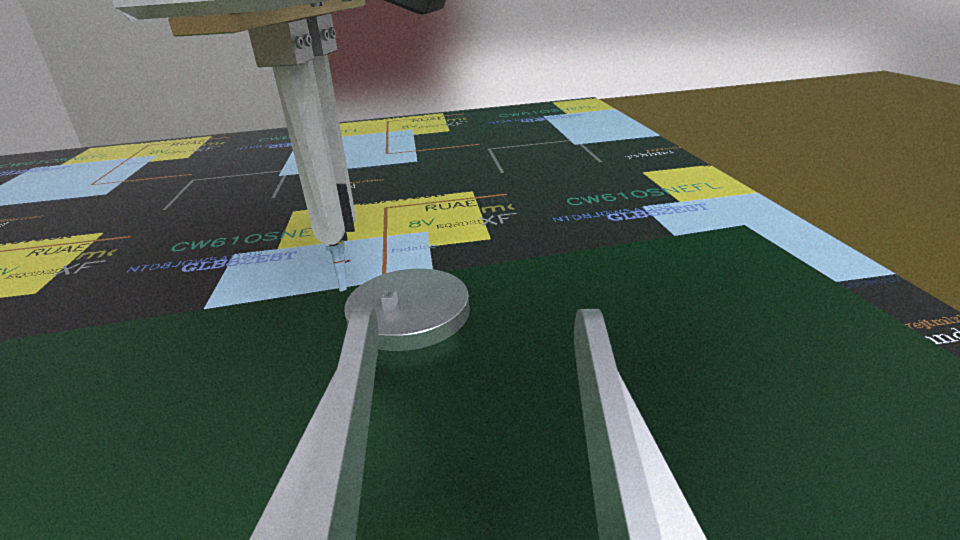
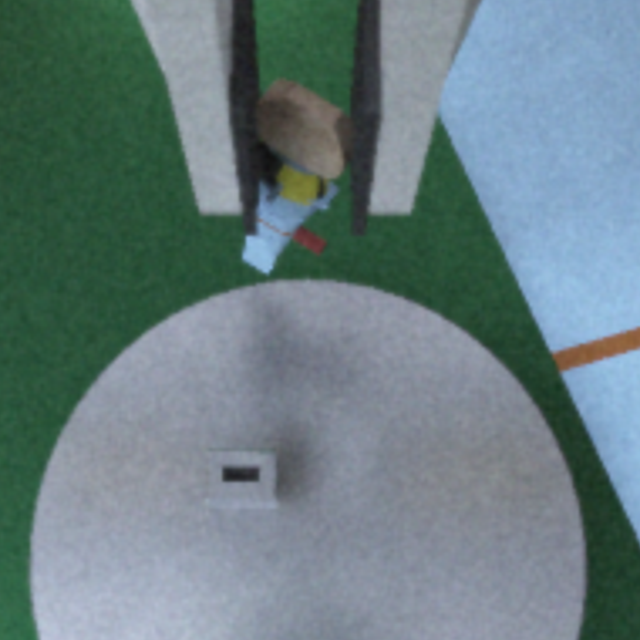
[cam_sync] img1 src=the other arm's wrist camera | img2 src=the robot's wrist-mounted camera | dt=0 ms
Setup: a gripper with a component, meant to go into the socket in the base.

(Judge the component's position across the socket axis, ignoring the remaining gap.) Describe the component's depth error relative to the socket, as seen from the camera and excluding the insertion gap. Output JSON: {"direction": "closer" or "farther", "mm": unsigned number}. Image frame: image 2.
{"direction": "farther", "mm": 26.4}

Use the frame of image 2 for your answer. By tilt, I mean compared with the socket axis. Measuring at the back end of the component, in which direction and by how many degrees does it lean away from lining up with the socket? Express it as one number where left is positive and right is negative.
-9°

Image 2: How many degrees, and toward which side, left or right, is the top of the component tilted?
9 degrees, right

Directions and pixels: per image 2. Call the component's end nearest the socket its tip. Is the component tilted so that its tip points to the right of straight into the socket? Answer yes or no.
no

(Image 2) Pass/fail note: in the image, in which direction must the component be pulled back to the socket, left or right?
Left

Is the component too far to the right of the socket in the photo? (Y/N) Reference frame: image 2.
Y

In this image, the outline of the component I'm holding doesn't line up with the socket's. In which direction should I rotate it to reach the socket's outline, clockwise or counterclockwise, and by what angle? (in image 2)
Counterclockwise, 31°.

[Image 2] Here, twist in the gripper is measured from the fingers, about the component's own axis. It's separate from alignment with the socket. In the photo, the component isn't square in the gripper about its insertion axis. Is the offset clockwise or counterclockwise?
Clockwise
